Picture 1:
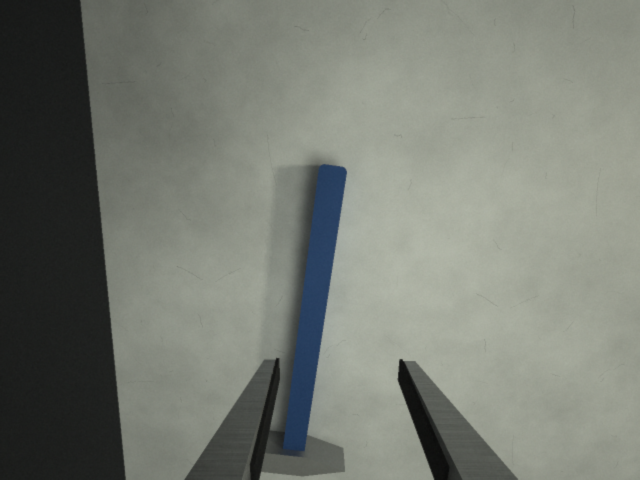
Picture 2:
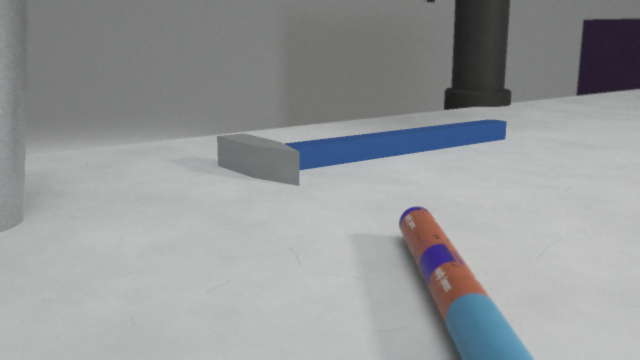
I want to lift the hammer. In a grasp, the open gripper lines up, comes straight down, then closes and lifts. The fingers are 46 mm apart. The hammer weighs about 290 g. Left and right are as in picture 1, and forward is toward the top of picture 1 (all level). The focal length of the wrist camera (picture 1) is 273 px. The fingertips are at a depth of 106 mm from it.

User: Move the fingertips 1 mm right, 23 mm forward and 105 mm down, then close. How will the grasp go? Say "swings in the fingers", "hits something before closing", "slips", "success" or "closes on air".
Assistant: swings in the fingers

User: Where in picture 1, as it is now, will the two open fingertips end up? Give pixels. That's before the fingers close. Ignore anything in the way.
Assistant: [300, 244] and [362, 244]

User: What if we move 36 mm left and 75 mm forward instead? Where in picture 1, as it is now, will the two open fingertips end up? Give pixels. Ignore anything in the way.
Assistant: [160, 169] and [301, 170]
